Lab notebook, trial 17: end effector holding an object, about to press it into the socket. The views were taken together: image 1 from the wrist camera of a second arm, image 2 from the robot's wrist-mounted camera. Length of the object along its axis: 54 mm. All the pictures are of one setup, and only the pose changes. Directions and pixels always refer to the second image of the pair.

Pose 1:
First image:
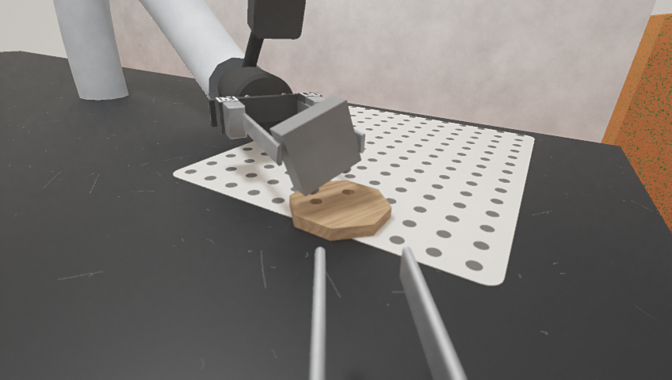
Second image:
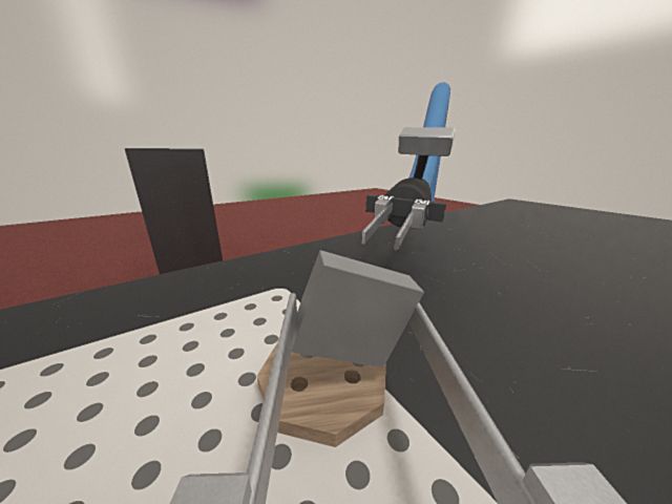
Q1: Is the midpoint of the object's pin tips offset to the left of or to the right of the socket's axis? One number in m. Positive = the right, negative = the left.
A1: 0.0032
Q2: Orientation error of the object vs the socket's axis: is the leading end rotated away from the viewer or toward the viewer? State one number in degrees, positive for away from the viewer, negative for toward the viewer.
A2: -2.3
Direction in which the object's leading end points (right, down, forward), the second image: [-0.34, 0.89, 0.31]

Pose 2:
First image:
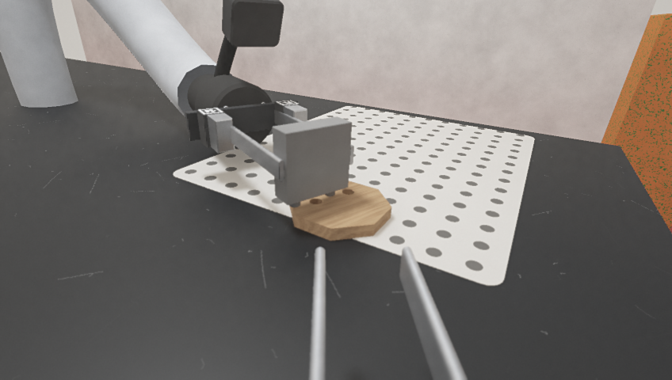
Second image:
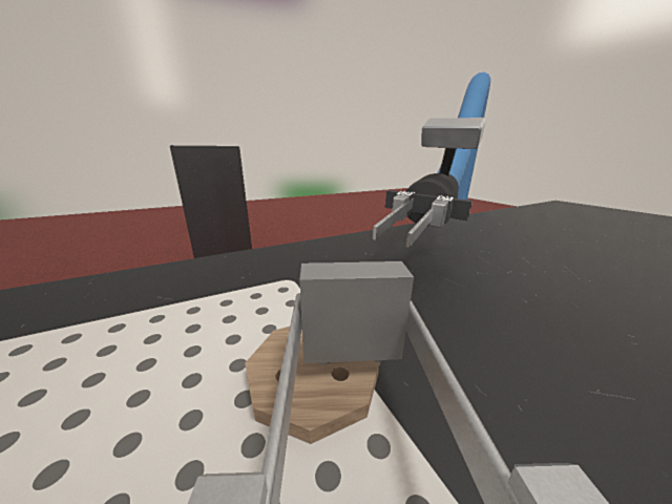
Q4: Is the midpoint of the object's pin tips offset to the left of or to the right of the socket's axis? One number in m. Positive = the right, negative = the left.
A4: 0.0205
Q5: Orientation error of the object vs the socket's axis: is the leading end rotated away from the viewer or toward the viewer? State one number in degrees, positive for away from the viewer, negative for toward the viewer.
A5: 0.0
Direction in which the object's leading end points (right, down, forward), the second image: [-0.01, 0.93, 0.38]
